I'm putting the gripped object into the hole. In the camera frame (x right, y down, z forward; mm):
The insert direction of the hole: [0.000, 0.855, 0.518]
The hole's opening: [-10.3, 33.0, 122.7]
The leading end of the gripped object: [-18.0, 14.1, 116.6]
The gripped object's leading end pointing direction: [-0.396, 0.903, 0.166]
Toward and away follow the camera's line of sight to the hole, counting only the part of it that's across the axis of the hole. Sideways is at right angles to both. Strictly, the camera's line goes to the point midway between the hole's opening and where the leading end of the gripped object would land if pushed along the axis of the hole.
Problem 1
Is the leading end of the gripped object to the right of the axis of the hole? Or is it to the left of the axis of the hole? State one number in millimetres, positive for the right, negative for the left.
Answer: -6.9
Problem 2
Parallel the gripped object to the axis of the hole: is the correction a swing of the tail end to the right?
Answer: no
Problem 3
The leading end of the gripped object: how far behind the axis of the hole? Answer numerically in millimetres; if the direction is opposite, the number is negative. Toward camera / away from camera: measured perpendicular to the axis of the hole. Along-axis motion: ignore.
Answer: 5.7
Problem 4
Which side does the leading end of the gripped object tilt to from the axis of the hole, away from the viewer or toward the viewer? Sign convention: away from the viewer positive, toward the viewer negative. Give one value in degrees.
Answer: -17
